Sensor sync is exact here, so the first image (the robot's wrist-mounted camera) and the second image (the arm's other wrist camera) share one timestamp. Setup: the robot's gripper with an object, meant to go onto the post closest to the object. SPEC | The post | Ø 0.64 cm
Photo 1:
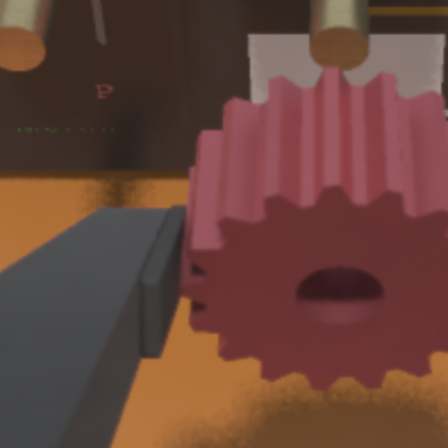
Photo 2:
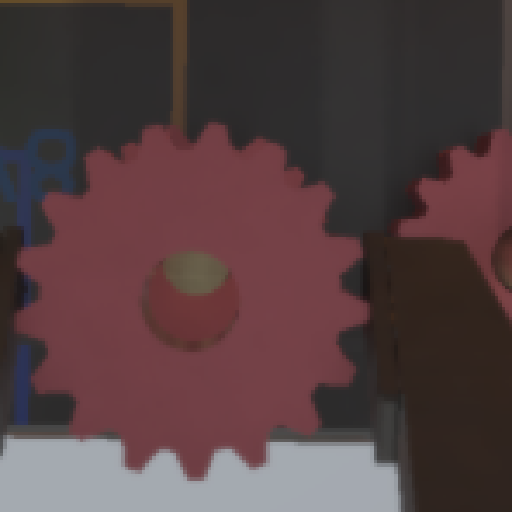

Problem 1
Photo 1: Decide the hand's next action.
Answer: Shift the object 2 mm to the far side. Then slide it straight on.

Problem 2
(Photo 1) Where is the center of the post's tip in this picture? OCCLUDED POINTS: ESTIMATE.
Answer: [339, 49]

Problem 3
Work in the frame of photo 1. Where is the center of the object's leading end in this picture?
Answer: [338, 176]

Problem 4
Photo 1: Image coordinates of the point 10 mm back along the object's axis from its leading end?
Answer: [339, 259]

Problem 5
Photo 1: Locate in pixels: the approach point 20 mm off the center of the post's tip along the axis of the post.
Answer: [339, 189]

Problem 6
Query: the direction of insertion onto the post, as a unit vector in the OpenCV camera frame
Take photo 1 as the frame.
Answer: [0.02, -0.64, 0.77]

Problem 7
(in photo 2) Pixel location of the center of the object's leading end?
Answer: [194, 294]

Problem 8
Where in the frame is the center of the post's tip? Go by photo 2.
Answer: [196, 260]

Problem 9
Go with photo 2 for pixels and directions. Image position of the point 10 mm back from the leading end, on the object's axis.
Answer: [191, 299]

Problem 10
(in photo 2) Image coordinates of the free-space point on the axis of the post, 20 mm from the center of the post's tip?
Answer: [193, 265]

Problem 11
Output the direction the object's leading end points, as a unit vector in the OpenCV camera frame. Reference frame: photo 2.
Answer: [0.06, 0.02, 1.00]

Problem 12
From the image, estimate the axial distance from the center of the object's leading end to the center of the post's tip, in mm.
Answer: 21

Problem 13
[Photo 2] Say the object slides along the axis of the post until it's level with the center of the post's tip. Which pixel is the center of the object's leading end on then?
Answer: [196, 286]

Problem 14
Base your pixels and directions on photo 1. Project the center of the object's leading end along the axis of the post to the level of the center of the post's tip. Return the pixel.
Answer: [338, 31]

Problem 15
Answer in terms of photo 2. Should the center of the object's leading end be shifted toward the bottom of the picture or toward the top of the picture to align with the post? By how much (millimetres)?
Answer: 2 mm up
